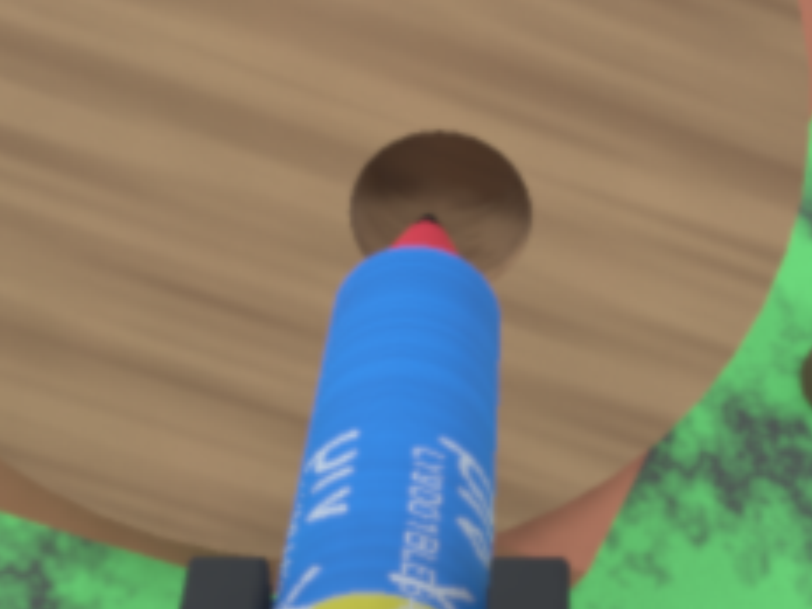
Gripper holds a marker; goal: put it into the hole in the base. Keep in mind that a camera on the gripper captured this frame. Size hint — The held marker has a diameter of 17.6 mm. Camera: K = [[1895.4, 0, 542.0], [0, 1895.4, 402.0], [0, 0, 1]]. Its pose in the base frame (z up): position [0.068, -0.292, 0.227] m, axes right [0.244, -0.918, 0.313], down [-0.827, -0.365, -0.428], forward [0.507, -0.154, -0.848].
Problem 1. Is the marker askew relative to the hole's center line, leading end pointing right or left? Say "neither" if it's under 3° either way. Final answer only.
neither
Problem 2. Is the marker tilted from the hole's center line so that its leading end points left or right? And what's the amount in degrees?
0°
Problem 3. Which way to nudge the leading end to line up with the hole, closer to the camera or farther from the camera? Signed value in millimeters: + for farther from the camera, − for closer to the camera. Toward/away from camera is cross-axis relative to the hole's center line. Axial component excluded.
2.6
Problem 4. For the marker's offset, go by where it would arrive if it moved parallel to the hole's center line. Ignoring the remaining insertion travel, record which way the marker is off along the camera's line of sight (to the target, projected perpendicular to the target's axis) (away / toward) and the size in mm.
Toward, 2.6 mm
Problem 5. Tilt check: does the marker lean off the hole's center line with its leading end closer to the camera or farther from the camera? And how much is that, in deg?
0°
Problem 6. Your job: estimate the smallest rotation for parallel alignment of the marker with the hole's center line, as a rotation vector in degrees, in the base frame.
[0, 0, 0]
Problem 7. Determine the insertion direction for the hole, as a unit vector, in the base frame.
[0.86, 0.06, -0.50]
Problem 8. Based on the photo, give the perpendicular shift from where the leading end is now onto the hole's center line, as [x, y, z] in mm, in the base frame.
[-1.0, -2.0, -1.9]
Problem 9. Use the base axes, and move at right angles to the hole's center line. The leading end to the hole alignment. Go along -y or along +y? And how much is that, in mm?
-y, 2.0 mm
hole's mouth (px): (440, 215)
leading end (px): (428, 220)
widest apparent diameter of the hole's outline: 183 px
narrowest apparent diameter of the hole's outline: 165 px
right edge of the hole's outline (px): (531, 226)
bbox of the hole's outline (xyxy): [349, 130, 532, 296]
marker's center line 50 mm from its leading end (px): (401, 455)
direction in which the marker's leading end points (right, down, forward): [0.00, -0.52, 0.86]
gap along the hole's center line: 7.1 mm
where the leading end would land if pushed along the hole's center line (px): (431, 194)
